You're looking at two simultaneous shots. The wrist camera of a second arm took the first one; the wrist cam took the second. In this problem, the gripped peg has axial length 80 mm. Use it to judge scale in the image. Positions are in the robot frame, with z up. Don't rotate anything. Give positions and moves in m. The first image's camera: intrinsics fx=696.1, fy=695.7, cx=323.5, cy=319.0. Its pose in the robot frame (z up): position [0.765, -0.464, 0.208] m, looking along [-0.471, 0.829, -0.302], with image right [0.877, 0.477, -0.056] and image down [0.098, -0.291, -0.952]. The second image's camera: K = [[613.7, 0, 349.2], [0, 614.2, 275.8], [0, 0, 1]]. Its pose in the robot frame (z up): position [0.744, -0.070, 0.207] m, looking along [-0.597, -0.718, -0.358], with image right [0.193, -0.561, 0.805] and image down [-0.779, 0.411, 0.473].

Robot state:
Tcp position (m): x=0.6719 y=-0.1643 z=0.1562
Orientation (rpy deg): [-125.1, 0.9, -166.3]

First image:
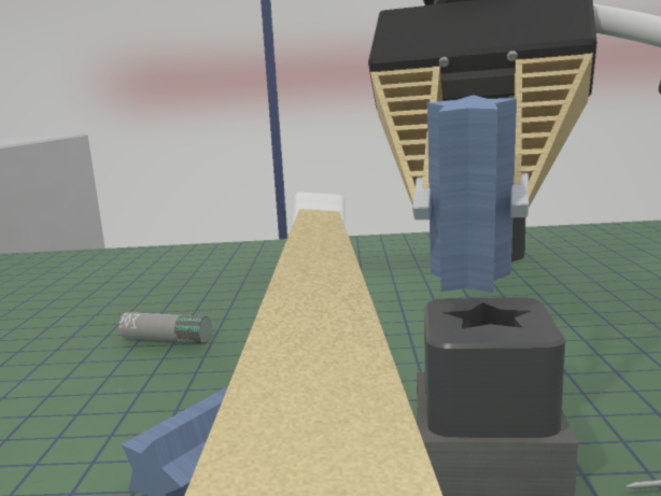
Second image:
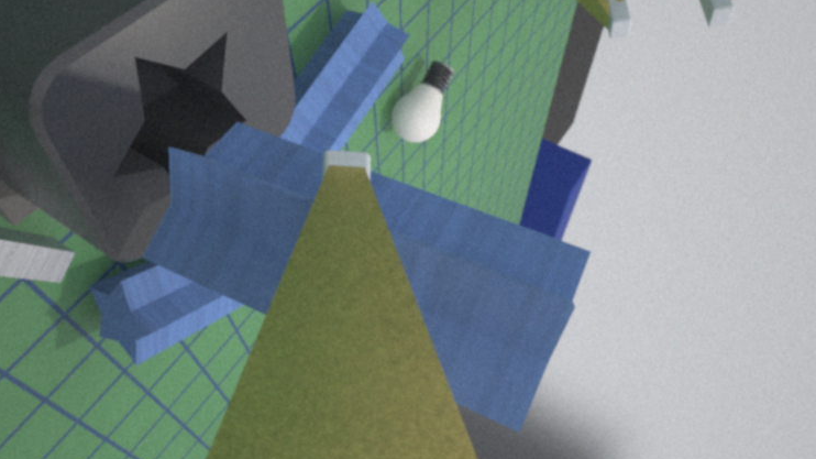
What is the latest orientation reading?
[-125.1, 0.9, -166.3]
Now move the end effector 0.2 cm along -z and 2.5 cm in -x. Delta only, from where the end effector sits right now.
x=-0.0250 y=0.0000 z=-0.0020
